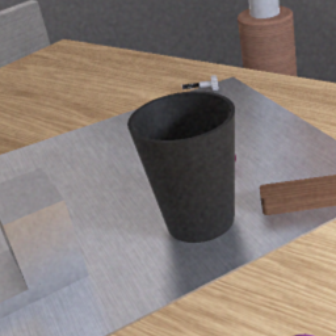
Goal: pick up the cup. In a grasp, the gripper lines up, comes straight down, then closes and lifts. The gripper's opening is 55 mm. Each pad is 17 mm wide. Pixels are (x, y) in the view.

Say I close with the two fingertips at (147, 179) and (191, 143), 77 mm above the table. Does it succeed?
Yes
